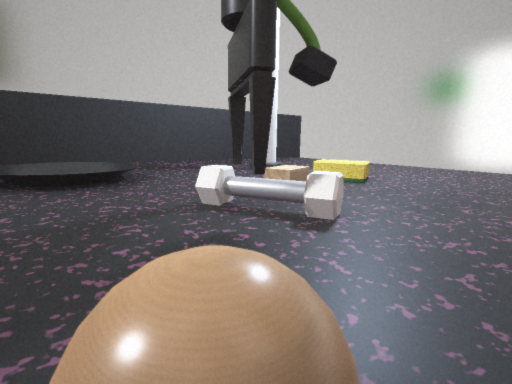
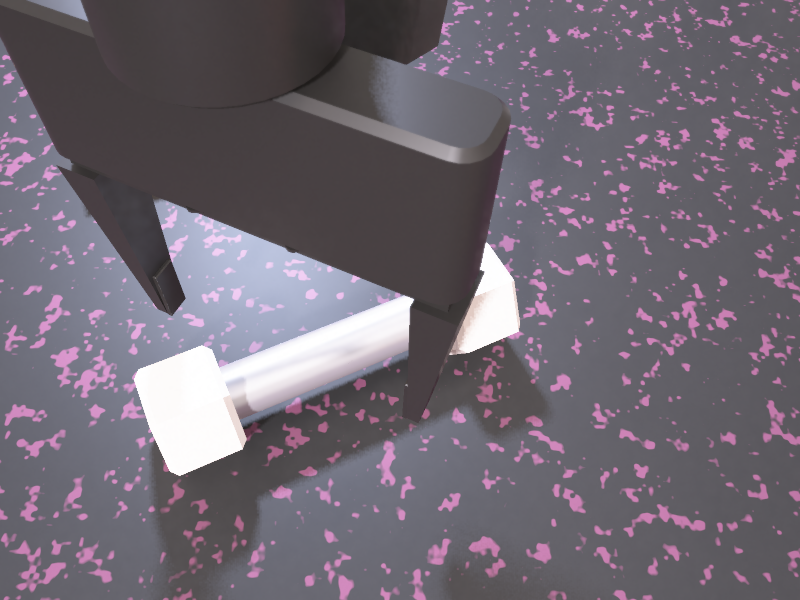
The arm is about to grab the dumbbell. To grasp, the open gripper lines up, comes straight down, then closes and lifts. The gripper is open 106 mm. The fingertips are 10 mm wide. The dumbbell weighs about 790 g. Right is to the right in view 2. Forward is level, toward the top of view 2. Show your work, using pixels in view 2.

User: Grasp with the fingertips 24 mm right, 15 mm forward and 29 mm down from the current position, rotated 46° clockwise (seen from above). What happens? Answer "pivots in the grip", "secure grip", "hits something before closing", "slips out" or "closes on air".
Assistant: Open fingertips: (317, 270) and (388, 465)
Their height above the table: 16 mm
Way in: clear.
The fingers overlap it by 18 mm from their tips.
Width at the pads: 24 mm
Once gripped, the pads press on it about 5° from head-on.
Weight: about 790 g
Center of mass: (336, 350), 5 mm horizontally from the middle of where it's gripped
The pads can hold that.
Answer: secure grip
